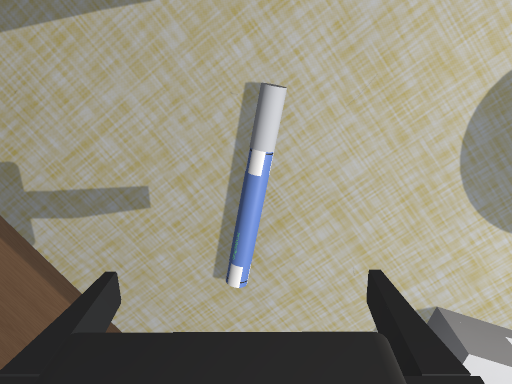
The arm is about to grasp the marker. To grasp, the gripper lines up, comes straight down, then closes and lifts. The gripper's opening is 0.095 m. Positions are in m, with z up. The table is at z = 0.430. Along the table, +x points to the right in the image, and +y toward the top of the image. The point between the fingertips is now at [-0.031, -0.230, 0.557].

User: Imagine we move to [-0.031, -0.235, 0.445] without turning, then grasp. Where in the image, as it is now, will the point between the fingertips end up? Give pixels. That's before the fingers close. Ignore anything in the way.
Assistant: [252, 196]

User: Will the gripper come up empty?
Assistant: Yes.

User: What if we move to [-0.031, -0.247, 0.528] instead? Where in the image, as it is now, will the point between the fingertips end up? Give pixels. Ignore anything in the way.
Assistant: [246, 281]

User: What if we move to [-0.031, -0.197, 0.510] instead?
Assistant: [246, 169]

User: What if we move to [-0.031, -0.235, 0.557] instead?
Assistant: [242, 297]

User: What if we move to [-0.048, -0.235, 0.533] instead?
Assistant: [207, 264]

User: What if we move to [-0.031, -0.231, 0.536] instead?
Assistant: [244, 260]

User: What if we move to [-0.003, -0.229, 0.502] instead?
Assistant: [303, 224]

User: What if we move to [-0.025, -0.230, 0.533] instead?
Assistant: [259, 255]

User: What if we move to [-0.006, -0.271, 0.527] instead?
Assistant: [297, 325]
